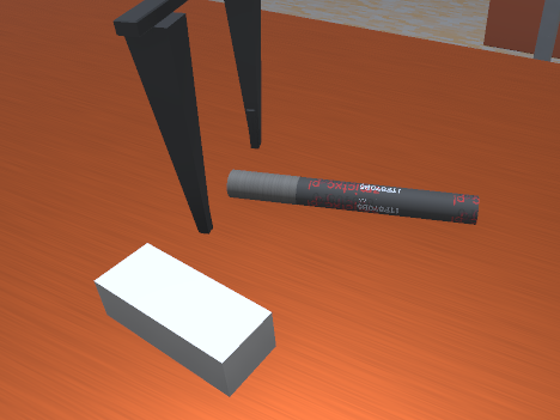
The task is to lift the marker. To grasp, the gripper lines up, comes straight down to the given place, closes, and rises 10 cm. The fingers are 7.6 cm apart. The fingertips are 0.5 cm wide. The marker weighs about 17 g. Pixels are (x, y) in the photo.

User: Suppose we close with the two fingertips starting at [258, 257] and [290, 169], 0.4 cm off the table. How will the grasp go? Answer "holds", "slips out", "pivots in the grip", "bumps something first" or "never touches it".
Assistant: holds
